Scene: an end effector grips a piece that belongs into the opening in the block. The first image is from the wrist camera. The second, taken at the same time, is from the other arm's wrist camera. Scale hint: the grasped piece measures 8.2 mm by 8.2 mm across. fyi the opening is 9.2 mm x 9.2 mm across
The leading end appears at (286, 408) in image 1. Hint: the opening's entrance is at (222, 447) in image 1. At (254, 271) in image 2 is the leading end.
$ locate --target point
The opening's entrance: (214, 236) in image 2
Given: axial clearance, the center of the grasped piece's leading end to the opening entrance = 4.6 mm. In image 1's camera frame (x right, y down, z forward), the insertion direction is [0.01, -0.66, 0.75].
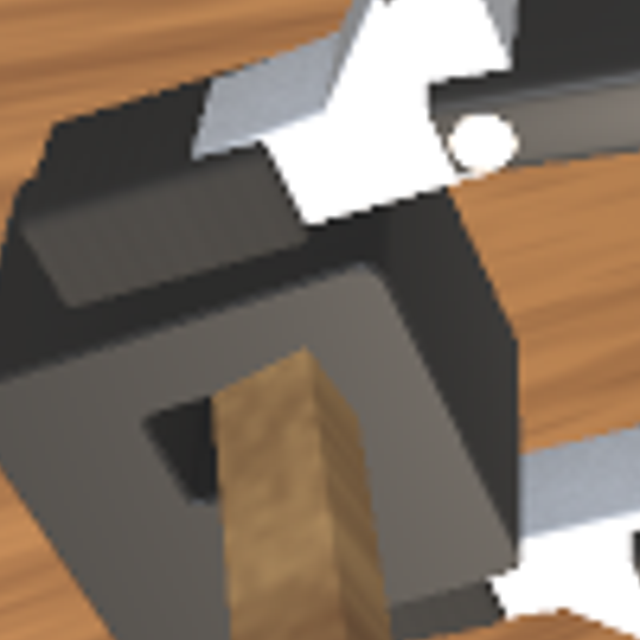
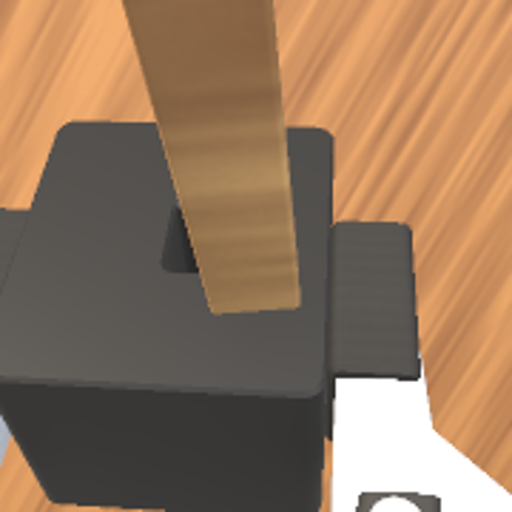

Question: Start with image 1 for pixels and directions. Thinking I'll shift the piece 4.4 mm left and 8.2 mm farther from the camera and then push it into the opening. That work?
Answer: No. Tilt the piece's rear end 7.4° left, pivoting on its leading end. Turn it 6.5° clockwise, as seen from its rear end. Then make that move, and slide it straight in.
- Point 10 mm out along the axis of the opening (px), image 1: (211, 533)
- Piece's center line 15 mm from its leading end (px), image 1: (301, 541)
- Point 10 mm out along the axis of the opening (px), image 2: (206, 168)
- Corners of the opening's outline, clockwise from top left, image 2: (177, 201), (262, 204), (255, 273), (163, 269)
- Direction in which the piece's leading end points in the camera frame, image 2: [0.08, 0.57, 0.82]
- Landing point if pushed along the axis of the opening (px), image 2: (256, 300)
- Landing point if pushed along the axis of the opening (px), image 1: (289, 370)
